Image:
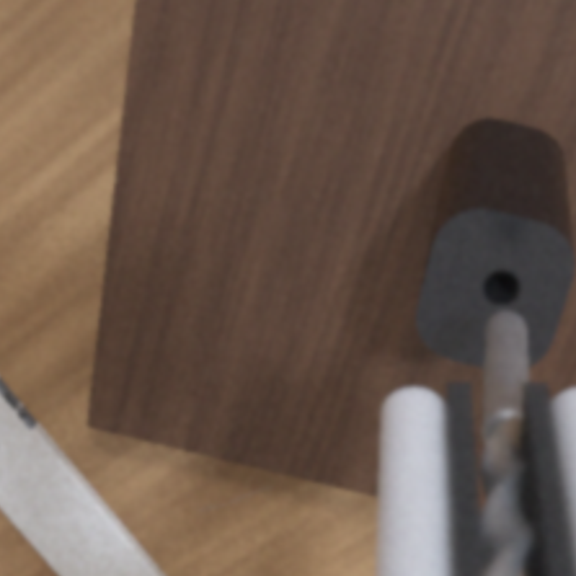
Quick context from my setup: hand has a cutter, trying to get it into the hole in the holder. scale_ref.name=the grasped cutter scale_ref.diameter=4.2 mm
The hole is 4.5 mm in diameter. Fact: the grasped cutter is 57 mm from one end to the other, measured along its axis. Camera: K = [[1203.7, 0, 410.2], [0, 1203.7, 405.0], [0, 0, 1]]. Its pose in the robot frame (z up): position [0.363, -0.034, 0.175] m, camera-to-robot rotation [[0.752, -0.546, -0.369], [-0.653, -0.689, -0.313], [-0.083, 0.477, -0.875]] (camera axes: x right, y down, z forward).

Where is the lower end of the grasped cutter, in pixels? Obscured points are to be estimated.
(506, 329)

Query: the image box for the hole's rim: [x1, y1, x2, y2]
[482, 270, 520, 305]

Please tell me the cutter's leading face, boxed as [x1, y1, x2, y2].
[490, 314, 522, 343]

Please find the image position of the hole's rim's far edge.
(500, 305)

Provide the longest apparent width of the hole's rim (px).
38

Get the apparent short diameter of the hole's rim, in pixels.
35

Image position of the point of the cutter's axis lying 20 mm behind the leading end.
(506, 407)

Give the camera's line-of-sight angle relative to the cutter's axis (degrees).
21

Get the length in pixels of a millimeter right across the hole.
8.6

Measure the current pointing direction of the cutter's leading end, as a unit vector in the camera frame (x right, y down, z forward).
[0.07, -0.41, 0.91]

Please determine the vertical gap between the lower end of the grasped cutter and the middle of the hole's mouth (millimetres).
15

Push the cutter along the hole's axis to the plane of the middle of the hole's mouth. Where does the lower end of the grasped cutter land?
(507, 275)

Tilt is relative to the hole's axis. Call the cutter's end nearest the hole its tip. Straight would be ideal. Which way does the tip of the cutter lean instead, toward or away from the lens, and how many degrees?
Away from the lens, 4°

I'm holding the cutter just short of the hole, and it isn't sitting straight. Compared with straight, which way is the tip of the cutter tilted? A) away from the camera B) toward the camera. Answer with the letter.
A

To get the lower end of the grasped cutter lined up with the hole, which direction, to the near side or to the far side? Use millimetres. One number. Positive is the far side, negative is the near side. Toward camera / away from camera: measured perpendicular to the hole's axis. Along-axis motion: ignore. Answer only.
2

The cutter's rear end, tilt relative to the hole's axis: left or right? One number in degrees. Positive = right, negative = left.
1

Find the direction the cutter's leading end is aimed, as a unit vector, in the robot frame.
[-0.06, -0.05, -1.00]

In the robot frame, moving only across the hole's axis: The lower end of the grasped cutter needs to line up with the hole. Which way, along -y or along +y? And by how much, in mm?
1 mm -y

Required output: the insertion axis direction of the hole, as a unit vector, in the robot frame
[0.00, 0.00, -1.00]

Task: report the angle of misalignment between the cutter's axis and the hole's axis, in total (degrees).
4

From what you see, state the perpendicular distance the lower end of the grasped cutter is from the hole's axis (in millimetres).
2
